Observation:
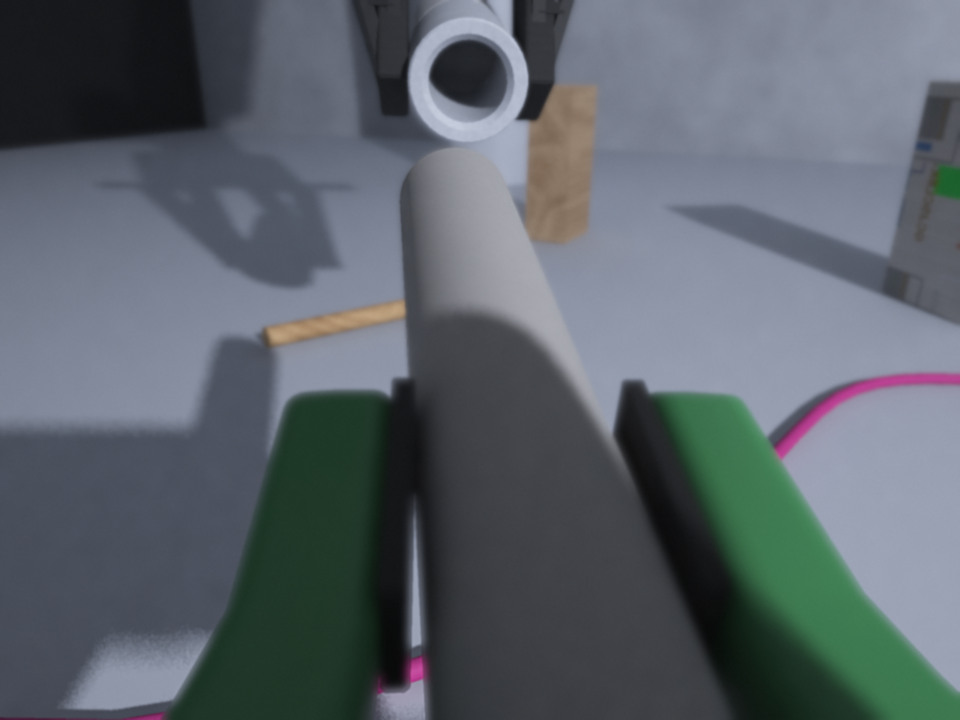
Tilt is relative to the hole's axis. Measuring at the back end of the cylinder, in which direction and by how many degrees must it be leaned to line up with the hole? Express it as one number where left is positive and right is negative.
+2°

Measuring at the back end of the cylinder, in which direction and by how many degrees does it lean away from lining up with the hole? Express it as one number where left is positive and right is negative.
-2°

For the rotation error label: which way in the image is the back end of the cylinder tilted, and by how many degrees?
Right, 2°

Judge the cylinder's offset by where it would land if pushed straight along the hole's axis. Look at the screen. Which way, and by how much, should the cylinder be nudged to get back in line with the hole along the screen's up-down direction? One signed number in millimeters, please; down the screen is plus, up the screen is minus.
-4 mm

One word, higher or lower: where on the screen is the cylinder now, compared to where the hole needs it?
lower

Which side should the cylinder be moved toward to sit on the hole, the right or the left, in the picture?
right

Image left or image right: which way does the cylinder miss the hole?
Image left
